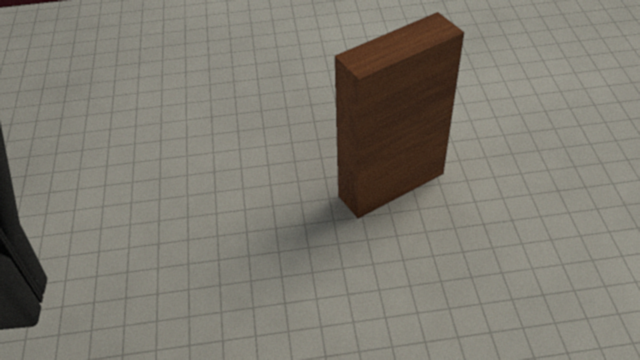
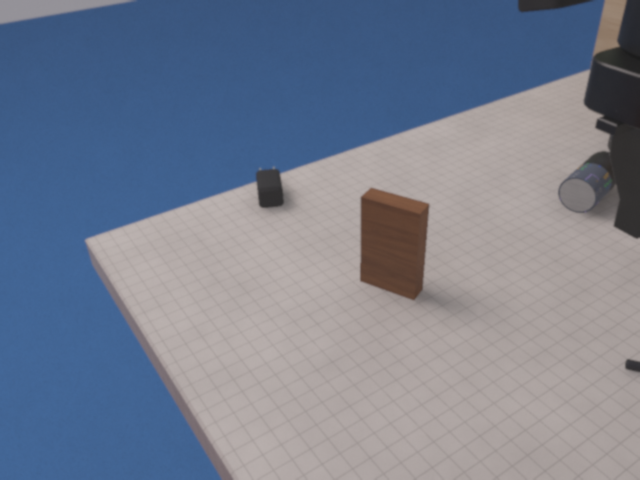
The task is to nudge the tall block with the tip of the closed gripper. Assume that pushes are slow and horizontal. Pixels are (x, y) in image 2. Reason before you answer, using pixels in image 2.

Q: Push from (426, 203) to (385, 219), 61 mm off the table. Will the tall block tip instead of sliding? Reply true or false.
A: Center of mass: (392, 244)
The push is 61 mm up, and the edge of the base is 9 mm past the center of mass.
Tipping takes table friction over about 0.1, and most tables have more.
Answer: true
